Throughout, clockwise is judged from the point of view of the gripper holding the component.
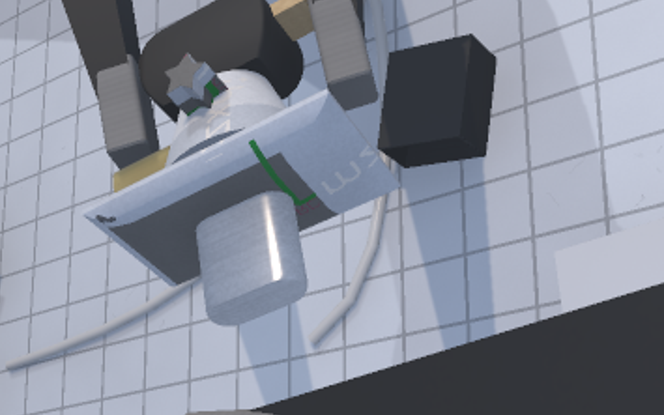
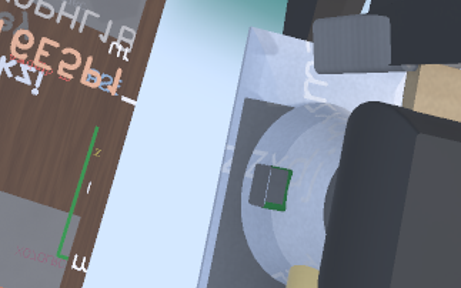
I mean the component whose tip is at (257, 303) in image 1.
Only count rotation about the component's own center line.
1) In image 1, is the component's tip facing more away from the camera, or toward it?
toward
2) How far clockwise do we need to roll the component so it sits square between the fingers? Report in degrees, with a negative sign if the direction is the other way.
-14
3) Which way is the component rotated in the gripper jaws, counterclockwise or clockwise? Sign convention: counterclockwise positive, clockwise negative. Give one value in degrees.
-14
